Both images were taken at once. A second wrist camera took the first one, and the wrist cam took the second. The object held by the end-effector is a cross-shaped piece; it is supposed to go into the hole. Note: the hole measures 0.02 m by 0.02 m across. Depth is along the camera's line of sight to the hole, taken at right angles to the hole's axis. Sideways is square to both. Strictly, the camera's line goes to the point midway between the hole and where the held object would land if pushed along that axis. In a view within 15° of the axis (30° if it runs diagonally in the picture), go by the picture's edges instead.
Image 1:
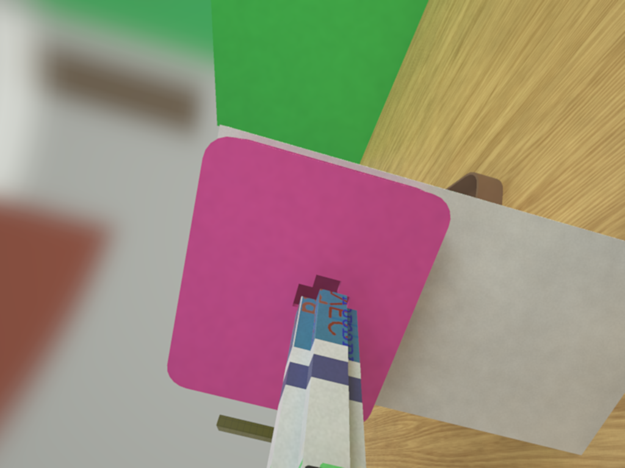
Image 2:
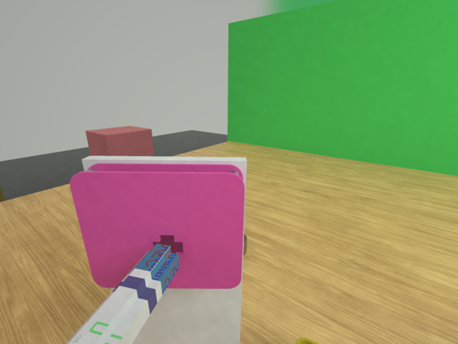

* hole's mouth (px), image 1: [321, 301]
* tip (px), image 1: [325, 312]
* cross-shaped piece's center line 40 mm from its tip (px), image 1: [317, 435]
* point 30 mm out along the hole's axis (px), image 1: [322, 354]
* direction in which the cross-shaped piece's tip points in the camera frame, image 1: [0.09, -0.48, 0.87]
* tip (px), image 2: [164, 258]
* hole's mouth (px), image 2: [167, 248]
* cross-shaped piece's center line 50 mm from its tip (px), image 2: [103, 339]
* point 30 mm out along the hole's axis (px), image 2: [152, 285]
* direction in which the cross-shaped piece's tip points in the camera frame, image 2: [0.24, -0.32, 0.92]
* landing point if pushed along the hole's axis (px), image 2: [168, 250]
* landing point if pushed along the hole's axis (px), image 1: [325, 302]

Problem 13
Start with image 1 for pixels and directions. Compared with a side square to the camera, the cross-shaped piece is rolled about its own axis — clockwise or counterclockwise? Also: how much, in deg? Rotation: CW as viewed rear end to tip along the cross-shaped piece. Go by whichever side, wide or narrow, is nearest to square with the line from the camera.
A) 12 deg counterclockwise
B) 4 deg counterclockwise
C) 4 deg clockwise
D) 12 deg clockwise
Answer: D

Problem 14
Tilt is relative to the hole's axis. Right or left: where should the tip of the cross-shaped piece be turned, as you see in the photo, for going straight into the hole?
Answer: left

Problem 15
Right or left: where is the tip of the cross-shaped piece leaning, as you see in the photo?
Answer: right

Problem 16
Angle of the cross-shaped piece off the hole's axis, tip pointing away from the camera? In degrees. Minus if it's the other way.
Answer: -13

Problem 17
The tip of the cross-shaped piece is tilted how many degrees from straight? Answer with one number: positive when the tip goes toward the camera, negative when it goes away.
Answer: +13°

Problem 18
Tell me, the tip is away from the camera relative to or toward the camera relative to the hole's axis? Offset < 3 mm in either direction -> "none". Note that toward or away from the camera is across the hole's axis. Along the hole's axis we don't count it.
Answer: none

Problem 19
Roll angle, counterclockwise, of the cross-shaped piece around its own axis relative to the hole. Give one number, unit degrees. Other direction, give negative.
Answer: 1
